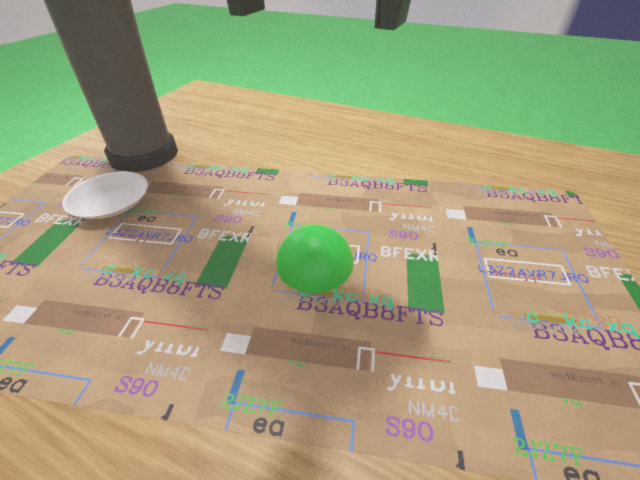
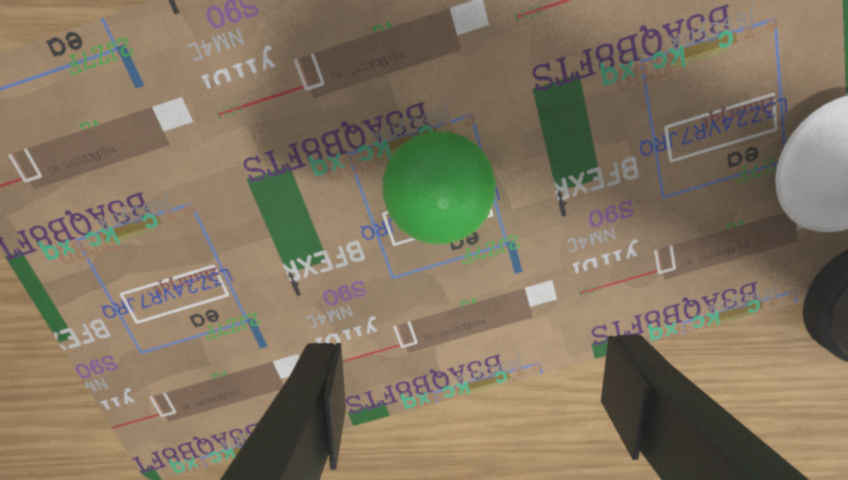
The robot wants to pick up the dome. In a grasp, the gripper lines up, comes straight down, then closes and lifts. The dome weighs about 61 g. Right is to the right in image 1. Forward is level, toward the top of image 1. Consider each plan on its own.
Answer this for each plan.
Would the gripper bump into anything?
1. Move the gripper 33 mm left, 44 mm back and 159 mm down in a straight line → No
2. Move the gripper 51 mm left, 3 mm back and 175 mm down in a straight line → Yes
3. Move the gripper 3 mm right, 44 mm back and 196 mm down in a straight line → Yes
